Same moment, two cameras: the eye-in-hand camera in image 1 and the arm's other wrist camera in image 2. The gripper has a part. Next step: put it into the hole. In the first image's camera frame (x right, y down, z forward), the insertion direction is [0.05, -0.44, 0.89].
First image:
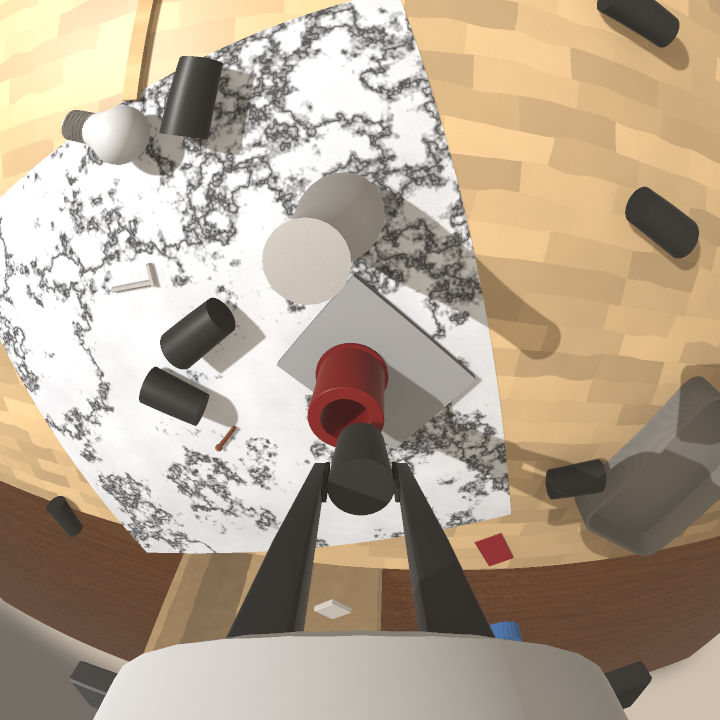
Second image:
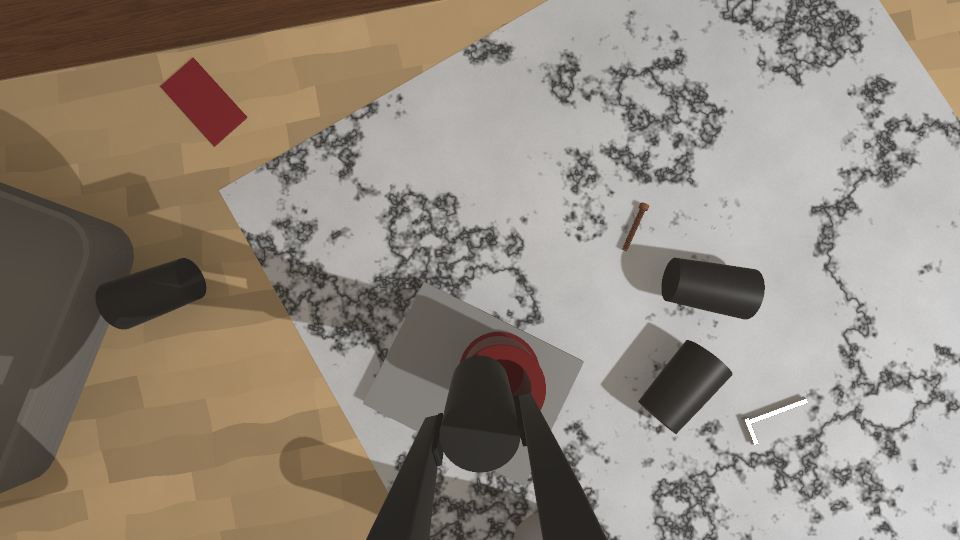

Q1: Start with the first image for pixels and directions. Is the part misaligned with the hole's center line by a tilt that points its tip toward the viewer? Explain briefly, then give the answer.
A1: If it were straight, the part would be seen about 40° from end-on
It's seen about 25° from end-on
Its back end leans 40 - 25 = 15° toward the viewer, so its tip points away from the viewer
Answer: no

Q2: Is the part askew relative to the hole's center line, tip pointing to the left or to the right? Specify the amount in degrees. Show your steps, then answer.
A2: Tip at [360, 444]
30 mm back along its center line: [360, 478]
If it were straight, that would be at [356, 494]
The difference has a component of 2.1 px to the right
At about 2.68 px/mm, that's 2.1 / 2.68 = 0.8 mm
Its back end leans asin(0.8 / 30) = 2° that way, so its tip points to the left
Answer: 2 degrees left

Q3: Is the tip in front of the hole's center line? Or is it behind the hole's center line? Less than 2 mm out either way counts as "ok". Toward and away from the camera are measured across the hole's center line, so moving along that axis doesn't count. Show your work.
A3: Tip at [360, 444], hole at [345, 420]
Gap along the axis ≈ 8.8 mm
Pushed straight in, it lands at [361, 431]
Its miss has a component of 9.7 px away from the viewer
Scale that way ≈ 1.75 px/mm
Offset = 9.7 / 1.75 = 5.5 mm
Answer: behind
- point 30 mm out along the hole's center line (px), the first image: [339, 466]
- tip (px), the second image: [479, 381]
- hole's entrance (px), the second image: [502, 388]
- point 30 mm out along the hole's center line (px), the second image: [505, 407]
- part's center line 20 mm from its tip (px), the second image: [479, 408]
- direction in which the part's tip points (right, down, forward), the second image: [0.00, -0.20, 0.98]
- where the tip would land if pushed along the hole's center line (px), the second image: [480, 377]

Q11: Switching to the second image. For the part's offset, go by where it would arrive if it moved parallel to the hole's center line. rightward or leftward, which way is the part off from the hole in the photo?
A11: leftward

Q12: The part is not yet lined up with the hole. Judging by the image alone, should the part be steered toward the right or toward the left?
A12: Toward the right

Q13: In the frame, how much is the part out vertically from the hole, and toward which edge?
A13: 4.4 mm, toward the top edge

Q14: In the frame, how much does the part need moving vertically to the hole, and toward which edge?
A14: 4.4 mm, toward the bottom edge
